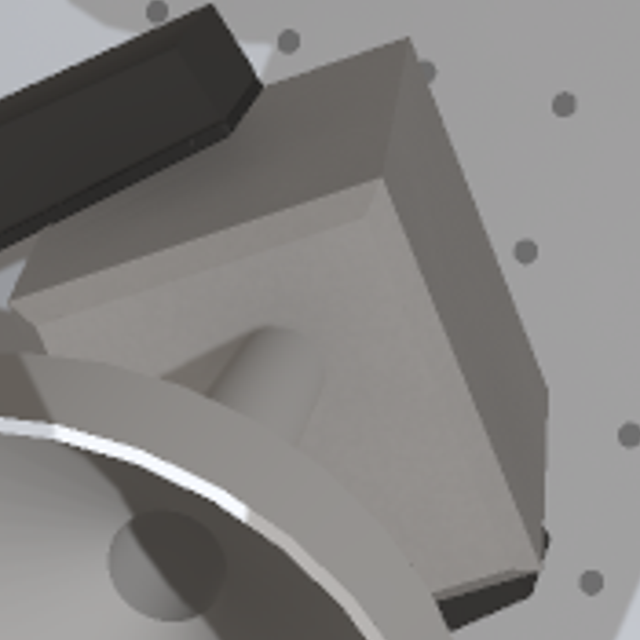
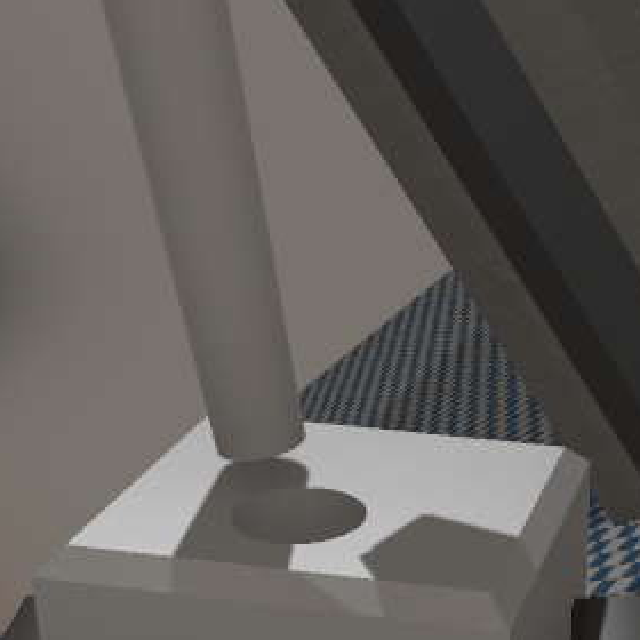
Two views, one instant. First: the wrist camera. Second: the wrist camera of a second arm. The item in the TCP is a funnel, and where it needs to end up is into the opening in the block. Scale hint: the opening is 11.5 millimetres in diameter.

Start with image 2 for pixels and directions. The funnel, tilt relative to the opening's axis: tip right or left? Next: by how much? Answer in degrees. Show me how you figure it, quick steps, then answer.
Tip at (261, 443)
30 mm back along its center line: (189, 109)
If it were straight, that would be at (240, 107)
The difference has a component of 51.9 px left
At about 12.42 px/mm, that's 51.9 / 12.42 = 4.2 mm
Its tail end leans asin(4.2 / 30) = 8° that way, so its tip points right
Answer: 8 degrees right

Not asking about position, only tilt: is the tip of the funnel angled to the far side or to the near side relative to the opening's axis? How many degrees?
2 degrees to the near side

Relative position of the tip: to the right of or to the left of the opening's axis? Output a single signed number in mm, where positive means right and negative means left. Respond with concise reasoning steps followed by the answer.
Tip at (261, 443), opening at (299, 514)
Gap along the axis ≈ 2.4 mm
Pushed straight in, it lands at (263, 467)
Its miss has a component of 33.6 px left
Scale that way ≈ 11.55 px/mm
Offset = 33.6 / 11.55 = 2.9 mm
Answer: -2.9

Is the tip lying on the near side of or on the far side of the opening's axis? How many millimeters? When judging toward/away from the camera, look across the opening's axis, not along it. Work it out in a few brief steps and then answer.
Image 2: tip at (261, 443), opening at (299, 514)
Image 1: tip at (278, 371), opening at (216, 454)
Let g be the gap along the axis, d the offset away from image 2's camera, and s the offset to the right in image 2
s ≈ -2.9 mm
In image 2 it looks 6.6 mm out along the axis: 0.91 g + 0.42 d = 6.6
In image 1 it looks -8.1 mm out along the axis: 0.48 g - 0.75 d + 0.46 s = -8.1
Solving: g = 2.4 mm, d = 10.5 mm
Answer: 10.5 mm to the far side

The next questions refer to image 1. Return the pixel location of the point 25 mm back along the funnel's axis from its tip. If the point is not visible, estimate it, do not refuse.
(218, 477)

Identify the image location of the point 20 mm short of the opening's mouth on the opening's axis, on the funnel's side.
(184, 570)

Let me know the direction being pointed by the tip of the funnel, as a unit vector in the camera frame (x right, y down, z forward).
[0.12, -0.37, 0.92]

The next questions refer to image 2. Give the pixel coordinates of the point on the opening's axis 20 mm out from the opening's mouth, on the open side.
(287, 289)

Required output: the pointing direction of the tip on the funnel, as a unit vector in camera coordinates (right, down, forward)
[0.11, 0.90, 0.42]

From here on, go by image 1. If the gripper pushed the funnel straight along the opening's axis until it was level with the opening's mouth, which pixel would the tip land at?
(281, 359)
